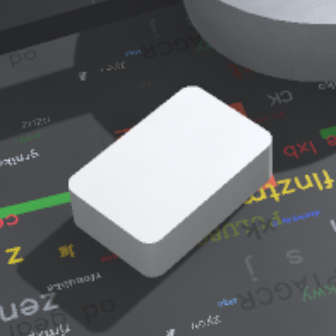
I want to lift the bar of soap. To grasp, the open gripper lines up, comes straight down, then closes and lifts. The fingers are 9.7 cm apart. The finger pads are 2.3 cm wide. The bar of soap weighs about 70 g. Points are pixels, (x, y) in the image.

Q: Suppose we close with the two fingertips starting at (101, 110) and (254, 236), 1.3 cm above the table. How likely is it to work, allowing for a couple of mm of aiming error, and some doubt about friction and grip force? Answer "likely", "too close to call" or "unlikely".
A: likely
